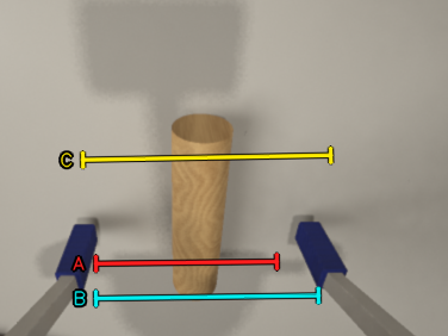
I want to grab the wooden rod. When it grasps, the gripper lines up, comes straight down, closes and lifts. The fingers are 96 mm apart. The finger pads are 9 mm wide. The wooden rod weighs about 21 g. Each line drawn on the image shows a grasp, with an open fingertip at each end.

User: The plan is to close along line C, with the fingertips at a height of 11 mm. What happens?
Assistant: It's held firmly, and lifts cleanly.
